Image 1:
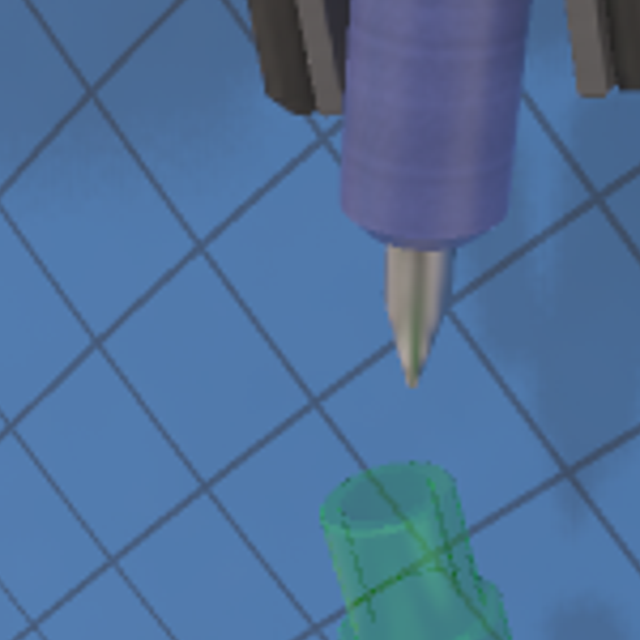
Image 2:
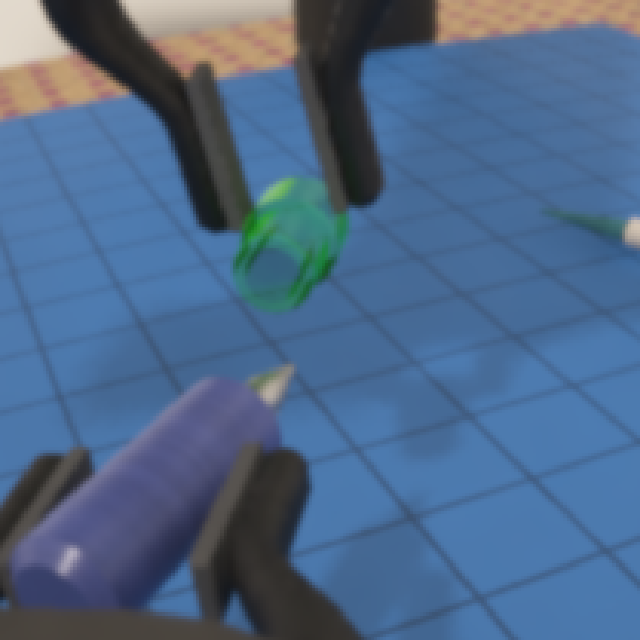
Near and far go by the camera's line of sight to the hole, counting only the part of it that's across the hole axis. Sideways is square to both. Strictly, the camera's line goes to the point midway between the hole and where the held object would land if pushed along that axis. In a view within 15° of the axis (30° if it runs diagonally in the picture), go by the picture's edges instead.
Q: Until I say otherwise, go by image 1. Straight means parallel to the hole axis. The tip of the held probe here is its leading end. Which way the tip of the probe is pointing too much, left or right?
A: It points too much to the left.

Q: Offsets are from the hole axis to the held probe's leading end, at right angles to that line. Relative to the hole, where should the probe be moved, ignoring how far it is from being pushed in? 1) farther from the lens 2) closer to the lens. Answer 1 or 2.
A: 2

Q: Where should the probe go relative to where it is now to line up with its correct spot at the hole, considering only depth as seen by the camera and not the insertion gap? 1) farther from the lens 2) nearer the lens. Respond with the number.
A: 2

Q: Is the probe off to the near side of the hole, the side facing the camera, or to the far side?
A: far

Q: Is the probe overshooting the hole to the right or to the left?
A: right

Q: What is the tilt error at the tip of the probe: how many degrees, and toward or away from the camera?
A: 8° away from the camera

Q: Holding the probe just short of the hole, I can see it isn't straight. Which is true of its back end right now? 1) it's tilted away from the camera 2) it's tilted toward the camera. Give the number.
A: 2

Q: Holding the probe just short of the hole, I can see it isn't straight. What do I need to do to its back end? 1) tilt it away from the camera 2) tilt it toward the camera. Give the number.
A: 1
